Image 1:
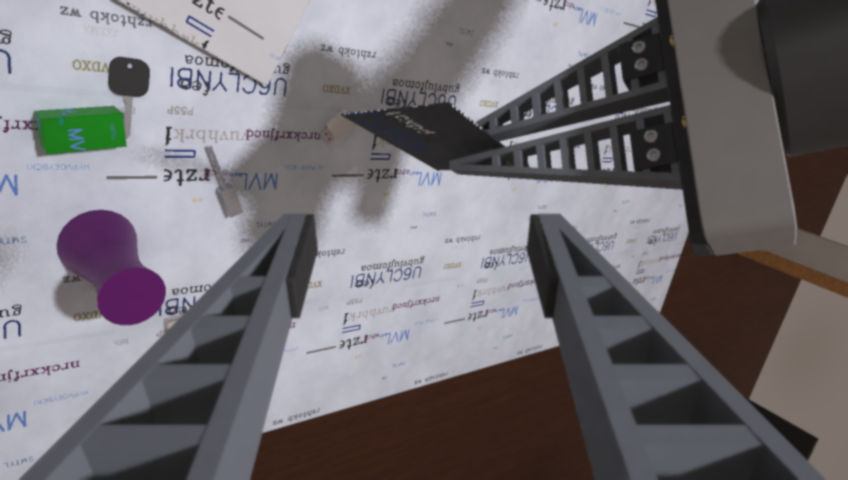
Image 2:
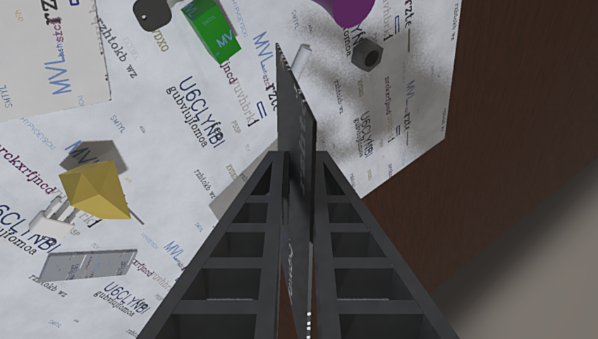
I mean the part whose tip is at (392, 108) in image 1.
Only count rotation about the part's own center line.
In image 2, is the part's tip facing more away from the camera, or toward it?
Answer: away
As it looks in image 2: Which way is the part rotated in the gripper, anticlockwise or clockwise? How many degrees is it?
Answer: anticlockwise, 10°
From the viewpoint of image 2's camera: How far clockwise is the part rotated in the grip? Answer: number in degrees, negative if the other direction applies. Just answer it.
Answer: -10
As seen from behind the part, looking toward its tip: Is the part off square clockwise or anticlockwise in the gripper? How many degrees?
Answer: anticlockwise, 10°
